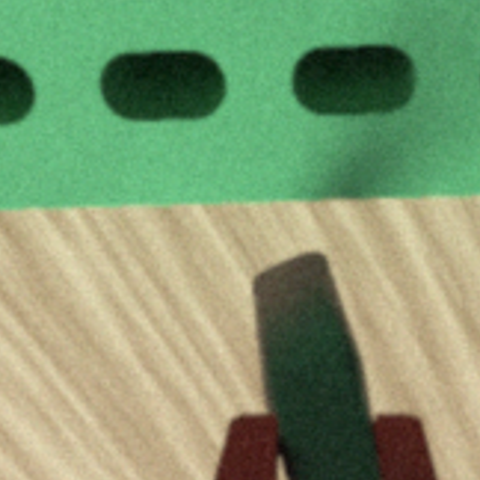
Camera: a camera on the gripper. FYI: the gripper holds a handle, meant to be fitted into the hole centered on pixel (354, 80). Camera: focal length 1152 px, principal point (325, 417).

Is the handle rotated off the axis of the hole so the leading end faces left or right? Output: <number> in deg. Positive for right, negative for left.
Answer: -4.1

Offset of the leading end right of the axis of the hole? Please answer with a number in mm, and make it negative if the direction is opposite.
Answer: -10.4

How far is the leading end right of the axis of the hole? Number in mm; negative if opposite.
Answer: -10.4

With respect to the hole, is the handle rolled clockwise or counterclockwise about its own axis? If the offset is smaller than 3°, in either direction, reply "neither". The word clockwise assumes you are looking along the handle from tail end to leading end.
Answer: counterclockwise

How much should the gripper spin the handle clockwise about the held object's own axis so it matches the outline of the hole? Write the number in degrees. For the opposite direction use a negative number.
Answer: +20.5

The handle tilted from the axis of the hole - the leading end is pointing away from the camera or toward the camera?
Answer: away

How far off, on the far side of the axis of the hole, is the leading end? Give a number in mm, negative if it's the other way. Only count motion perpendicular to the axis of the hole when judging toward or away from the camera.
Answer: +25.5

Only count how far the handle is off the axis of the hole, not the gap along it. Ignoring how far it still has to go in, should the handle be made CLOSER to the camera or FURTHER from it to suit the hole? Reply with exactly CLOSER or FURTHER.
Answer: CLOSER

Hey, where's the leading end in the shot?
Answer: (288, 267)

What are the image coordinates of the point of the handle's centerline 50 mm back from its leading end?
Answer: (316, 392)

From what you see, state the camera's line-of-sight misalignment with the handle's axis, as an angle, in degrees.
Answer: 15.1°

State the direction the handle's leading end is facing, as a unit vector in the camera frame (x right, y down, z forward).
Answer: [-0.09, -0.38, 0.92]

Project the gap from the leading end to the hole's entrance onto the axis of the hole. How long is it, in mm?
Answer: 2.2 mm

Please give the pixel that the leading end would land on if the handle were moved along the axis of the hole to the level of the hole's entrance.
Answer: (288, 260)
